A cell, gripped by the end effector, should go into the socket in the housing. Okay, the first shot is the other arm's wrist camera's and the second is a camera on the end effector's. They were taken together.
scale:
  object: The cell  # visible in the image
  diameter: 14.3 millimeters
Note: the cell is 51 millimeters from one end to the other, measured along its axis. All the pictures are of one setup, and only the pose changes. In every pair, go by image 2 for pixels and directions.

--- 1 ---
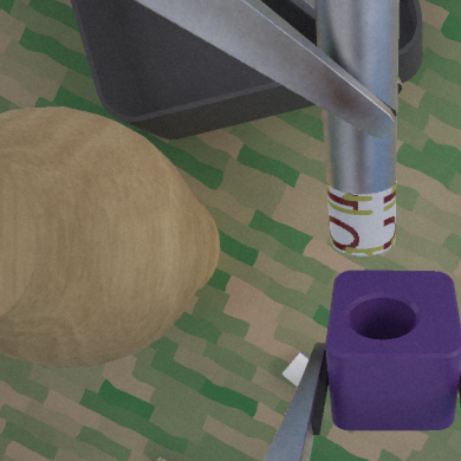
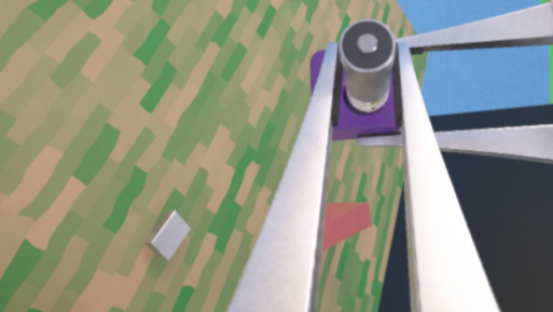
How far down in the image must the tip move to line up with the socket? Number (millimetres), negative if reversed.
-4.2
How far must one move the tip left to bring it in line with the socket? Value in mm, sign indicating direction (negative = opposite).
1.5
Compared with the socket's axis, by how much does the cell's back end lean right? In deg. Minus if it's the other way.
0

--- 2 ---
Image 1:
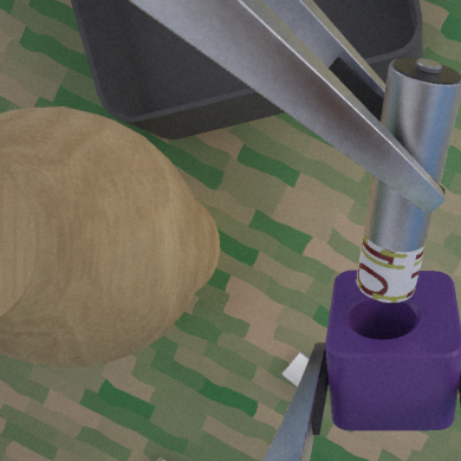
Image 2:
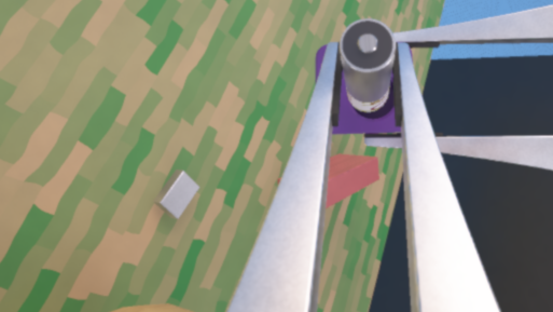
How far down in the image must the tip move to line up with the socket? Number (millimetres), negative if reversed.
0.7
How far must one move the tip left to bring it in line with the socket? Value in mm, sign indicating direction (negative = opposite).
-1.7
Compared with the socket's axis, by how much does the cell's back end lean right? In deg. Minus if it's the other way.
1
